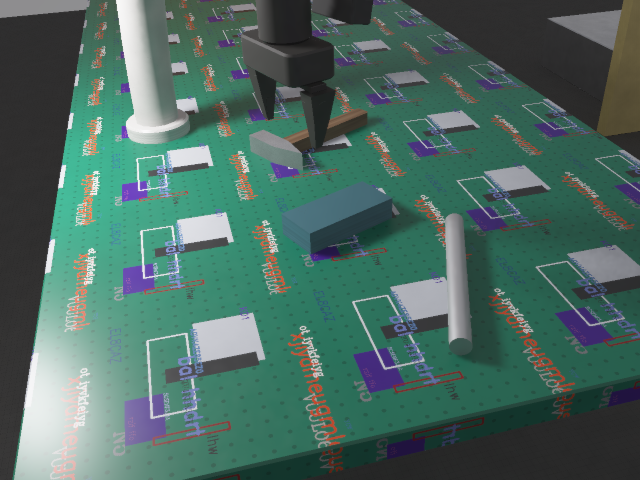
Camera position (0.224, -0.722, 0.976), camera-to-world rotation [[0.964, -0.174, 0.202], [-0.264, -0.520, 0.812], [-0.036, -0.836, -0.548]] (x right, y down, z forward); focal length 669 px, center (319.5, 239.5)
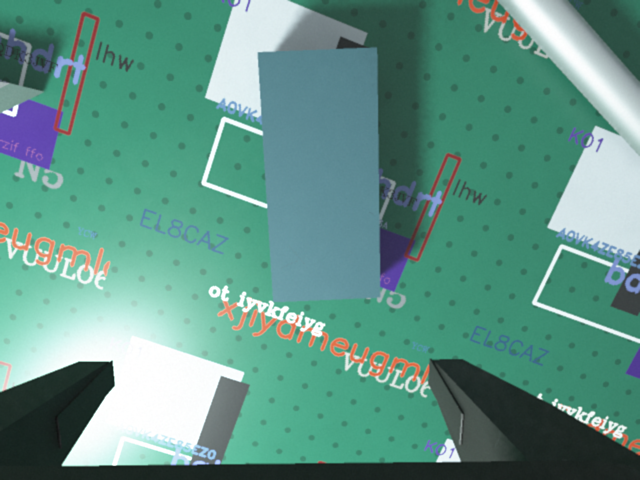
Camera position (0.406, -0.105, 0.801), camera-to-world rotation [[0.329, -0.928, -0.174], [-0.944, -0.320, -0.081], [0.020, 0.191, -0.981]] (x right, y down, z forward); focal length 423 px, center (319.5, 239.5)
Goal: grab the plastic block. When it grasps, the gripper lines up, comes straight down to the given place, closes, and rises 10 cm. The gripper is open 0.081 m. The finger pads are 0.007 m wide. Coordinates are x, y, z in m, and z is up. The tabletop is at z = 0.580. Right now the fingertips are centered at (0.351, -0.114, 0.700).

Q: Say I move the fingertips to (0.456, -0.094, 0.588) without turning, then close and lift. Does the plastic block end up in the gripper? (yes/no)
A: no
